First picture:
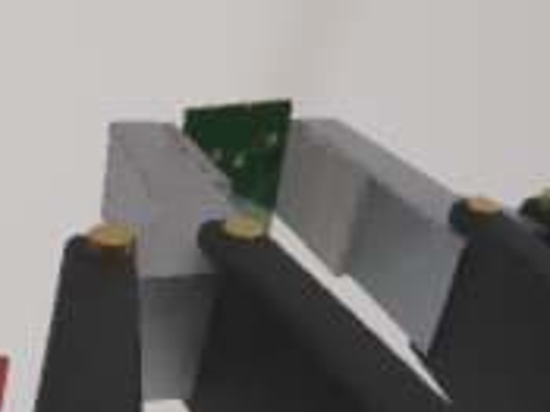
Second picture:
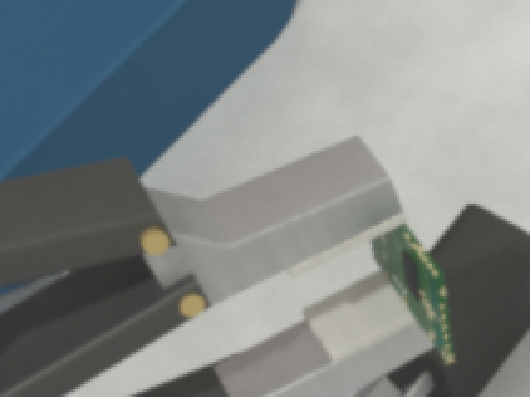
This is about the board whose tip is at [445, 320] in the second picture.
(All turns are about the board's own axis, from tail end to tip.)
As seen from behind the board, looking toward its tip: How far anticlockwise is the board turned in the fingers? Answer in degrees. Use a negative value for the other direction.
12

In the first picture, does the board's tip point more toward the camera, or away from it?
Away

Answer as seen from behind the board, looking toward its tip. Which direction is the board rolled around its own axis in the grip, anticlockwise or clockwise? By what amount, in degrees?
12° anticlockwise

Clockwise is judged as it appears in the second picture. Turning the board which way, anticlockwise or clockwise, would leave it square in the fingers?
Anticlockwise
